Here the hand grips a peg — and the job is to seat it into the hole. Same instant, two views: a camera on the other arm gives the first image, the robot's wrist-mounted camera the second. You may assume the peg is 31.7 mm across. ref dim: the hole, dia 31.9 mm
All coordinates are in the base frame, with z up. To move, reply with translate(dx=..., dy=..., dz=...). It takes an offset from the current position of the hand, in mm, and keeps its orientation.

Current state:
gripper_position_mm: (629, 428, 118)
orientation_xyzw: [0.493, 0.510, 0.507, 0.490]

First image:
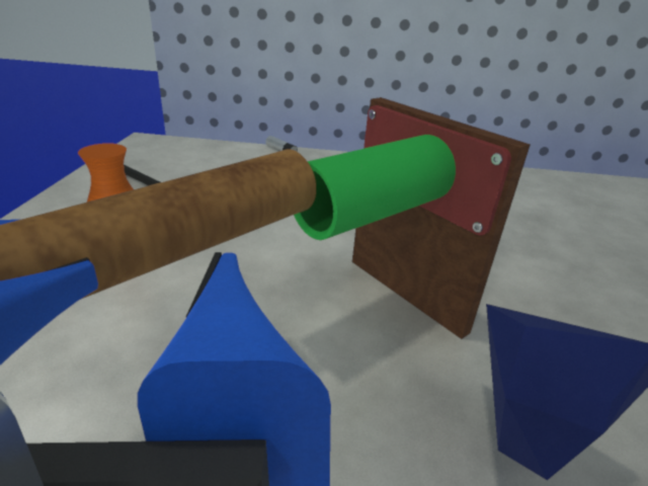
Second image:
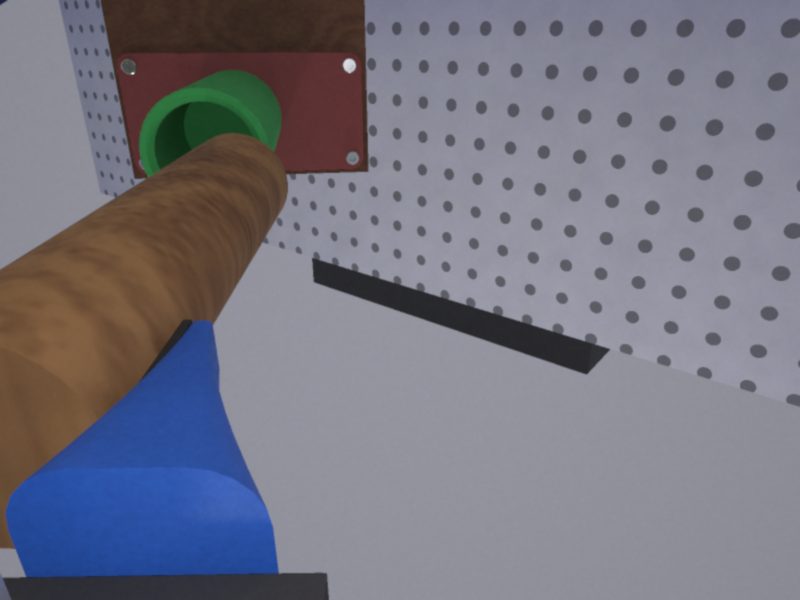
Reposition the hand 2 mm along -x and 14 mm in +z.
translate(dx=-2, dy=0, dz=14)
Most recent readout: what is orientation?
[0.493, 0.510, 0.507, 0.490]
